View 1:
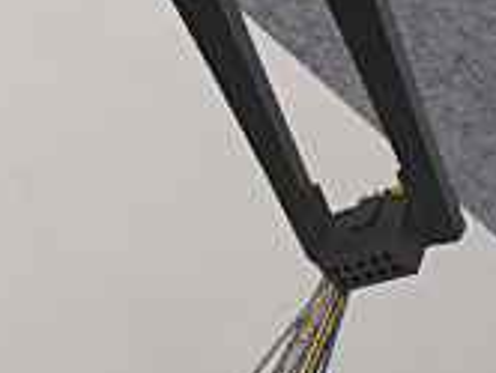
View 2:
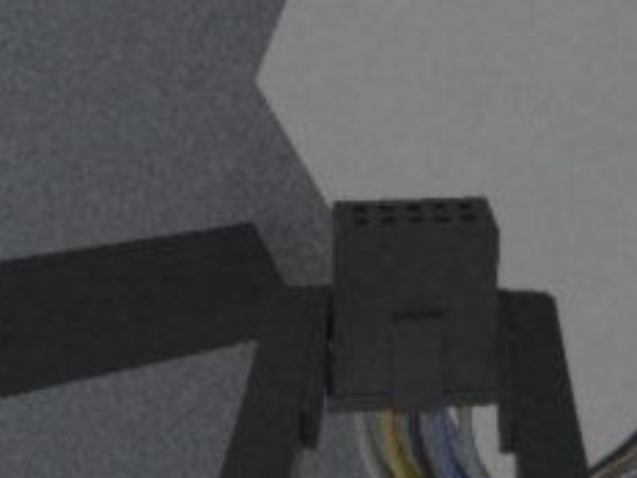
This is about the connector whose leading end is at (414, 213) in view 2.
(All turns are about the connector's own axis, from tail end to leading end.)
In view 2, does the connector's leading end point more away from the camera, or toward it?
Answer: toward
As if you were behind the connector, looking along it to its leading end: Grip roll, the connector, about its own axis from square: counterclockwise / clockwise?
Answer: clockwise
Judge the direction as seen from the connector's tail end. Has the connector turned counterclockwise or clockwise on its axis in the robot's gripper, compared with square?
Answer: clockwise
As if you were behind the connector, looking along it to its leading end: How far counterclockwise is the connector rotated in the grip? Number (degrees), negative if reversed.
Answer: -8
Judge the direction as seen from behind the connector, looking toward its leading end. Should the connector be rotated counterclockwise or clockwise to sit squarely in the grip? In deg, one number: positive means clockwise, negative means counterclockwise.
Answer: -8
